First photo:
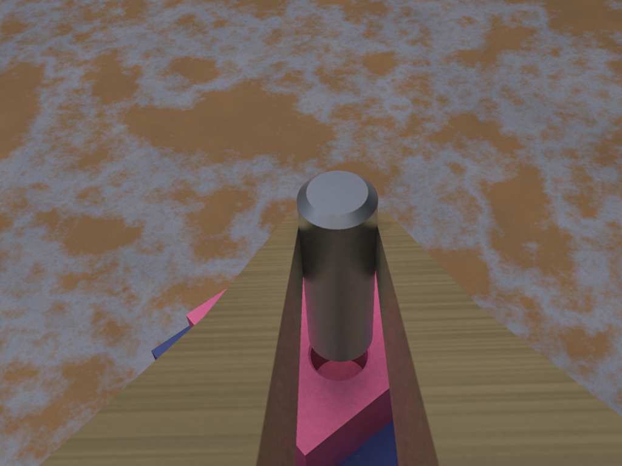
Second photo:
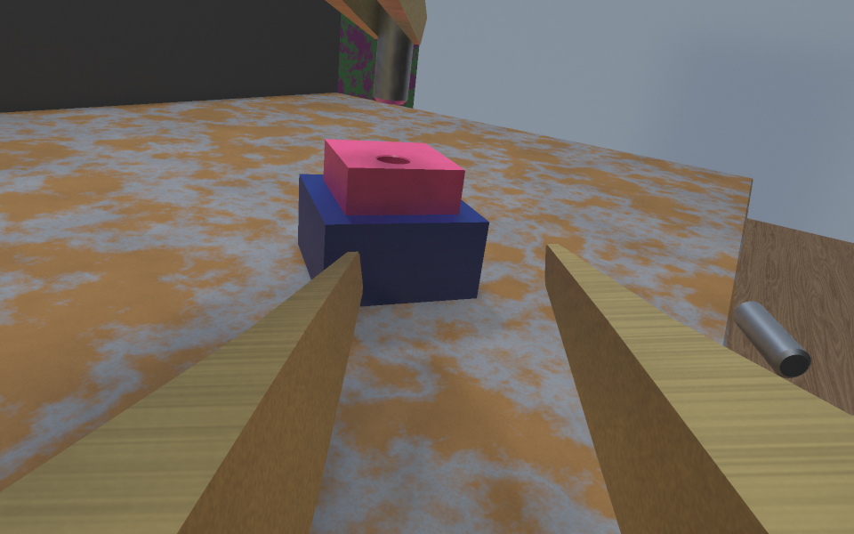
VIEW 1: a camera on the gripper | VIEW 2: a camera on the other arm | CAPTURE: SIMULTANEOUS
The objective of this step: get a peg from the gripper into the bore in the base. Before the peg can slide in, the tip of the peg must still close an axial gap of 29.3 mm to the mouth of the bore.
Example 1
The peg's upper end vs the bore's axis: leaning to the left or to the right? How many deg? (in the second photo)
right, 1 deg
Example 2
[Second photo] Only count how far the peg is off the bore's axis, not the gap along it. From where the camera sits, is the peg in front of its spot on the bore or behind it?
in front
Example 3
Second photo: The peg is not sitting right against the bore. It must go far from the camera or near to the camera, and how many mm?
Far from the camera, by 12.5 mm.
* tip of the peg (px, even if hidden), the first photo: [340, 338]
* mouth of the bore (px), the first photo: [339, 353]
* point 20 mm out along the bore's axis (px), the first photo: [337, 315]
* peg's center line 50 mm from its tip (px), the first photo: [337, 199]
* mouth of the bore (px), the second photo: [393, 159]
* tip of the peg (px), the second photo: [389, 102]
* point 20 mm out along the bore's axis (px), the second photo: [397, 119]
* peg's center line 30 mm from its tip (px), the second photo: [396, 32]
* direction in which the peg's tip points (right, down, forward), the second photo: [-0.13, 0.91, 0.39]
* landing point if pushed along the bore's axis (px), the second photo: [384, 164]
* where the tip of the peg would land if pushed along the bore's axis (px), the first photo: [342, 393]
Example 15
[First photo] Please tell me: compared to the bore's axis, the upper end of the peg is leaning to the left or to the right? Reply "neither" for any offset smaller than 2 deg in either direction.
neither
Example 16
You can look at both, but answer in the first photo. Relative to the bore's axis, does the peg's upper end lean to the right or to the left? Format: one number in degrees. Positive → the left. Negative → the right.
-1
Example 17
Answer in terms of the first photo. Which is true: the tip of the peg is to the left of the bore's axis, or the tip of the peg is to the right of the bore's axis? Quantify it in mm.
right, 0.6 mm
